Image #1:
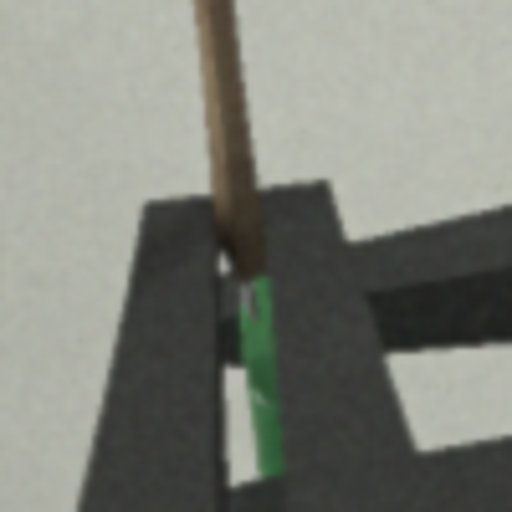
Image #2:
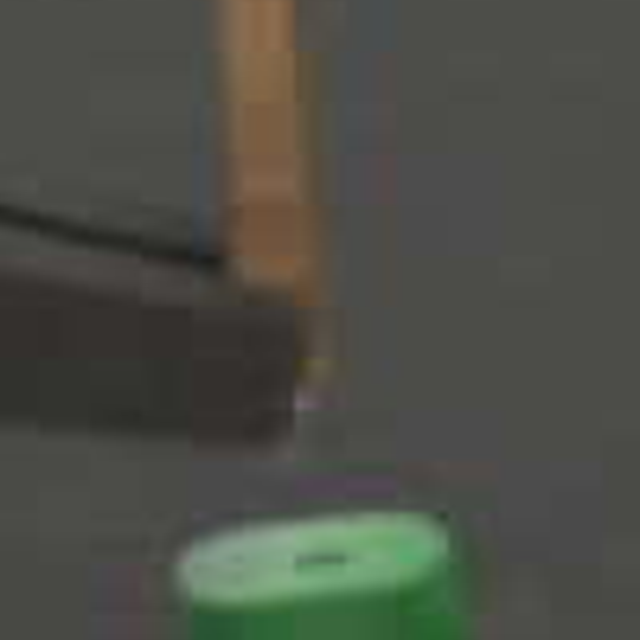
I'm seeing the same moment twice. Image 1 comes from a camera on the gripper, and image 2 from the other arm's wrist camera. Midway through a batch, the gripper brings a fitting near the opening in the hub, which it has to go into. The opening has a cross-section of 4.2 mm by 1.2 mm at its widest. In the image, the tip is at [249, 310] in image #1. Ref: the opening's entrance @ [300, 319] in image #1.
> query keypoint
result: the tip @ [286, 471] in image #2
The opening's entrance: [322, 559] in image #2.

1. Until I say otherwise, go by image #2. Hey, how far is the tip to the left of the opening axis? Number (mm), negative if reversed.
+1.9
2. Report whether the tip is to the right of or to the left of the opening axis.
Left
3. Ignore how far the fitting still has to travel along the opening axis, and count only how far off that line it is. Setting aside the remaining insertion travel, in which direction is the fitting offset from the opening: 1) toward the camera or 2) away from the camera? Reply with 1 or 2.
2
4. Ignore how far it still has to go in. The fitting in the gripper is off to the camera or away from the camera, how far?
Away from the camera, 5.0 mm.
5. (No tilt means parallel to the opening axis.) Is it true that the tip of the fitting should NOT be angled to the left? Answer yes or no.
yes
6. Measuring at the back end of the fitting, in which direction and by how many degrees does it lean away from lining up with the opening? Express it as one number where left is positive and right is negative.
-2°
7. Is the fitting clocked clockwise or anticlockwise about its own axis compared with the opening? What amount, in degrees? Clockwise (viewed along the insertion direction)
Unclear from this view: probably between 0° and 33° anticlockwise. A closer look or another angle would help.
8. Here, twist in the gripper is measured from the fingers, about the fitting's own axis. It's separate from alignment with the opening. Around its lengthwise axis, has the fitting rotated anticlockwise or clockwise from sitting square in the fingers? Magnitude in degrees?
Can't tell exactly from this view: probably between 10° anticlockwise and 43° anticlockwise. A closer look or another angle would help.
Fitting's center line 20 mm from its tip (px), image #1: [232, 159]
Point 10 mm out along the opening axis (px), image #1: [293, 250]
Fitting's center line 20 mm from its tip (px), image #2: [266, 212]
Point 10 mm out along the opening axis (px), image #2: [309, 430]
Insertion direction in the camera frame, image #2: [0.08, 0.97, 0.23]
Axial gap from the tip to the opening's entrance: 4.7 mm
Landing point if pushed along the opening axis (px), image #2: [292, 529]
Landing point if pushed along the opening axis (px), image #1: [253, 342]
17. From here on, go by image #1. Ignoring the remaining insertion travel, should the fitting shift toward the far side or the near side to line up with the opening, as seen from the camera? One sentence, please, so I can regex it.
It should shift toward the far side.
